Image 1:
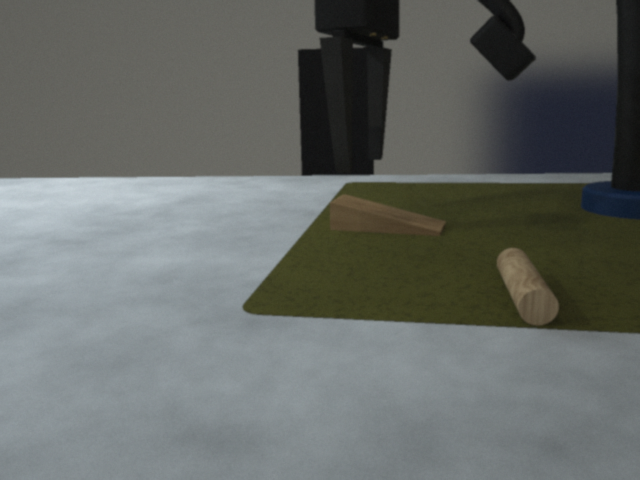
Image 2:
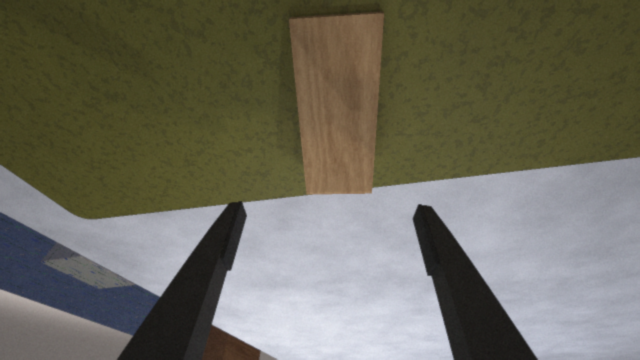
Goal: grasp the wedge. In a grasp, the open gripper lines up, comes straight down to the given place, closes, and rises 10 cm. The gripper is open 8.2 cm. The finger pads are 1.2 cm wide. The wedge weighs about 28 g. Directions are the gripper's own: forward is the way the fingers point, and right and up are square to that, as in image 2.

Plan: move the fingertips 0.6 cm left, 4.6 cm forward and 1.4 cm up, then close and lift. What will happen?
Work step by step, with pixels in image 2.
Open fingertips: [248, 129] and [391, 130]
Their height above the table: 0.4 cm
Way in: clear.
The fingers overlap it by 1.3 cm from their tips.
Width at the pads: 3.9 cm
Once gripped, the pads press on it head-on.
Weight: about 28 g
Center of mass: [337, 134], 0.1 cm horizontally from the middle of where it's gripped
The pads can hold that.
Answer: It's held firmly, and lifts cleanly.

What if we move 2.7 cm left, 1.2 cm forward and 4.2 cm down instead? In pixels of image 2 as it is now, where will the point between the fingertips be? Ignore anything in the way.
[286, 234]

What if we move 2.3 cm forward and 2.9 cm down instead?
[328, 208]
